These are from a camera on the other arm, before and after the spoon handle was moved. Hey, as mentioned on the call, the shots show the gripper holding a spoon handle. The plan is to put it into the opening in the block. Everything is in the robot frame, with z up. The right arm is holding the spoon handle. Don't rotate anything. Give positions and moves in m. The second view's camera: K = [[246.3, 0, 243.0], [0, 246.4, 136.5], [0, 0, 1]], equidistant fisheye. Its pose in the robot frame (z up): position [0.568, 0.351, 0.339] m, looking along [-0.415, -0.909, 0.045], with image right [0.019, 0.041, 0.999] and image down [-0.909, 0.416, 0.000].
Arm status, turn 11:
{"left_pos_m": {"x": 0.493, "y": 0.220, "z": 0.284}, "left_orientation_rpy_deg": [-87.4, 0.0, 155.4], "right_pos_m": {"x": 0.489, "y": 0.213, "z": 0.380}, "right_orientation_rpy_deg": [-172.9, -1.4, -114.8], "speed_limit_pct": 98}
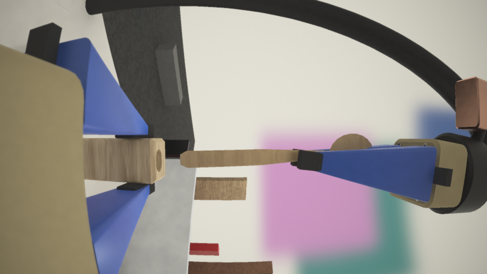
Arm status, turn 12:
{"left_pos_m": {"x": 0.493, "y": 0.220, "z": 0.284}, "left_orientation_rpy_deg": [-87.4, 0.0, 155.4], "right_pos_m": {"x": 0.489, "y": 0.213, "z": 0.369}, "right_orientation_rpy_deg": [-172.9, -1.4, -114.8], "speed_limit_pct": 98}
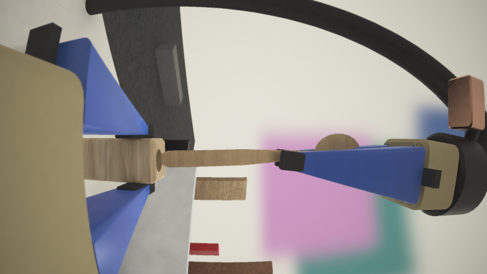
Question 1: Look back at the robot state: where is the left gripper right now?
{"x": 0.493, "y": 0.220, "z": 0.284}
